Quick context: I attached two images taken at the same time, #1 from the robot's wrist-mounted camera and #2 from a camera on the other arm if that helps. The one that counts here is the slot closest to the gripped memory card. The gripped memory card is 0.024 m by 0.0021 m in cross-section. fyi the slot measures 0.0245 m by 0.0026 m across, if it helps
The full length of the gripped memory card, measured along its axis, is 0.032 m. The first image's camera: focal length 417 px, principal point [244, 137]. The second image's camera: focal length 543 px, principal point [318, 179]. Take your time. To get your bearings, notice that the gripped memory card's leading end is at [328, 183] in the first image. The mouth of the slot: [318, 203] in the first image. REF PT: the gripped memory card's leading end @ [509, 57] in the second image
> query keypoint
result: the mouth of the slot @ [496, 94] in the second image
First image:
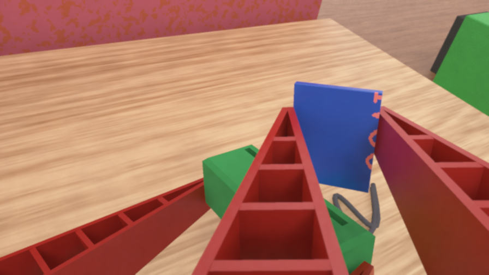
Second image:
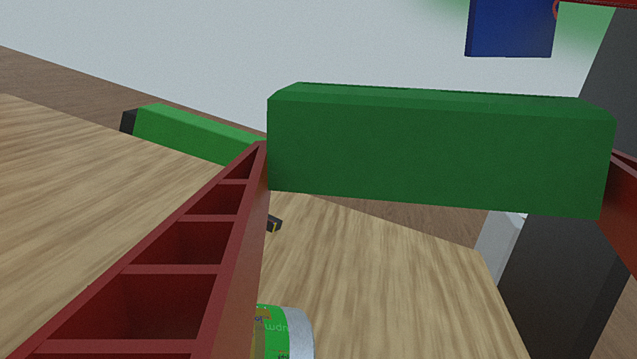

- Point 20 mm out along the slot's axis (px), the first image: [322, 149]
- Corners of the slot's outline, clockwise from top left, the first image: [292, 187], [298, 184], [348, 223], [342, 226]
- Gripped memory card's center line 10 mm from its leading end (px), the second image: [515, 9]
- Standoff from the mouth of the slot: 0.0080 m
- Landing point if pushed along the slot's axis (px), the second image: [504, 93]
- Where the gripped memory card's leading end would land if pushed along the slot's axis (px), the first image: [326, 205]

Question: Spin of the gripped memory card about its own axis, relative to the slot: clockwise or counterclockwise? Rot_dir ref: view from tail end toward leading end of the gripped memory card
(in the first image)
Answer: Counterclockwise

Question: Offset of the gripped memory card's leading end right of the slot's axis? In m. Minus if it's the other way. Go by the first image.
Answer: 0.0027

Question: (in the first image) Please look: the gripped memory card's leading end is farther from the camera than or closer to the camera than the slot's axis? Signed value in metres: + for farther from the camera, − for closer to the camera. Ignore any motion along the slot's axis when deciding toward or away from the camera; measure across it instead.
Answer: -0.0001

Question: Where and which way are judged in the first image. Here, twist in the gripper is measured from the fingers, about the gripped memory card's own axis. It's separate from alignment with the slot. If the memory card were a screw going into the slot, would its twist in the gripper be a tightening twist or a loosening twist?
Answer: It would be a tightening twist of 21.0 degrees.
